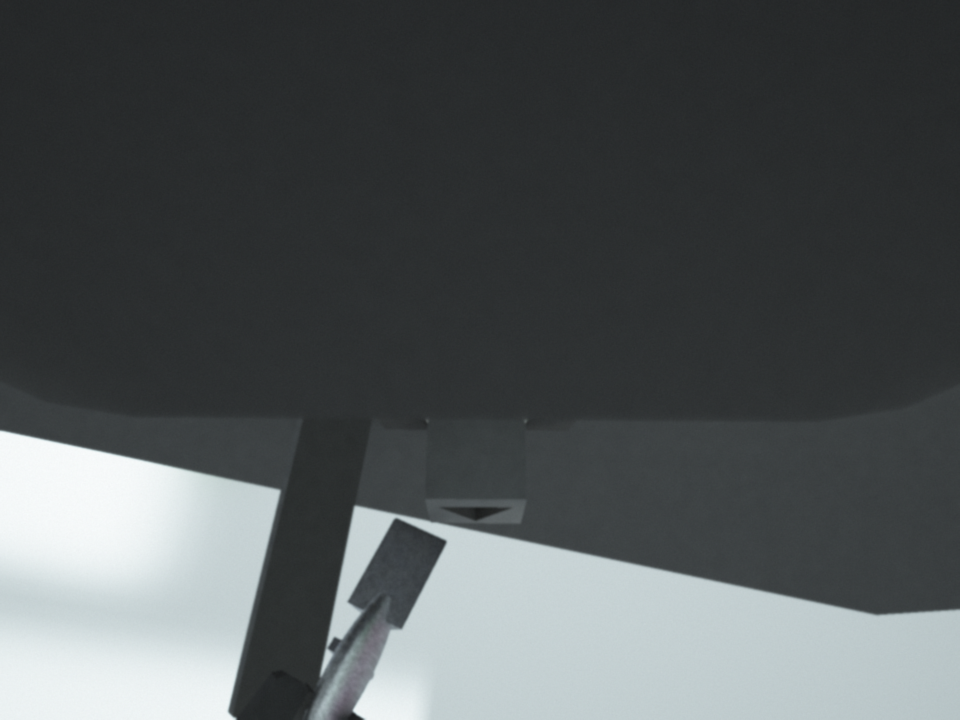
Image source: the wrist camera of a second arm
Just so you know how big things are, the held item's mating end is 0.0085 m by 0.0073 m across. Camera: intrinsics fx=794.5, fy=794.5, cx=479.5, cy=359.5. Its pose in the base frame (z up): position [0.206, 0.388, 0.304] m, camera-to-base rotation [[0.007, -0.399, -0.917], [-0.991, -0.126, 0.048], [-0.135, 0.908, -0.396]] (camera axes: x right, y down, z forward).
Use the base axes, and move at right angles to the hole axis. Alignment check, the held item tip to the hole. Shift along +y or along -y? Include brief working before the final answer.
Move right ≈ 7.3 mm, along [-0.03, -0.99, -0.13]
Move to the far side ≈ -4.2 mm, along [-1.00, 0.03, 0.00]
y: 7.3 × -0.99 + -4.2 × 0.03 = -7.4 mm
Answer: -y
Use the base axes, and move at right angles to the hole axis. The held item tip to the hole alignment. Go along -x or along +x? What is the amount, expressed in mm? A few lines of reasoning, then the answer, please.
Move right ≈ 7.3 mm, along [-0.03, -0.99, -0.13]
Move to the far side ≈ -4.2 mm, along [-1.00, 0.03, 0.00]
x: 7.3 × -0.03 + -4.2 × -1.0 = 4.0 mm
Answer: 4.0 mm +x
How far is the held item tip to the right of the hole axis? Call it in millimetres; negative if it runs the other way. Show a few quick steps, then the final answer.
Tip at [423, 534], hole at [475, 512]
Gap along the axis ≈ 2.4 mm
Pushed straight in, it lands at [423, 517]
Its miss has a component of 51.8 px left
Scale that way ≈ 7.06 px/mm
Offset = 51.8 / 7.06 = 7.3 mm
Answer: -7.3
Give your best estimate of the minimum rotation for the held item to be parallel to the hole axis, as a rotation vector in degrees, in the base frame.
[26, -7, -1]
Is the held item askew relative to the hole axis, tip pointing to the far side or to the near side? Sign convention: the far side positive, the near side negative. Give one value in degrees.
7
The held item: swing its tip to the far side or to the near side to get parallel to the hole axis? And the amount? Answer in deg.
7° to the near side
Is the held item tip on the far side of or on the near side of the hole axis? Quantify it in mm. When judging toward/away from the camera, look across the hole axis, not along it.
4.2 mm to the far side
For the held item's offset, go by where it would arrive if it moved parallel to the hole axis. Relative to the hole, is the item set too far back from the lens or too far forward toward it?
Too far back from the lens, 4.2 mm.
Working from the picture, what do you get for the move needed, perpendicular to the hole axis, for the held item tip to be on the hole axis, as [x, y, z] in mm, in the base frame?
[3.9, -7.4, -1.0]
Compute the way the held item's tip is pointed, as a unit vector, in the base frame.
[-0.12, -0.31, -0.94]
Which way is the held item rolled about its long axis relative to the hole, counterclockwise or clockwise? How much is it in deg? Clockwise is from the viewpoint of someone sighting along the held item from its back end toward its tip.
5° counterclockwise
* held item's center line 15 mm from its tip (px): [370, 632]
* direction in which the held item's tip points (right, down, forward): [0.44, -0.77, 0.47]
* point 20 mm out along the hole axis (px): [474, 665]
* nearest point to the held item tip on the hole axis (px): [475, 529]
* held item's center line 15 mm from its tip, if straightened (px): [419, 646]
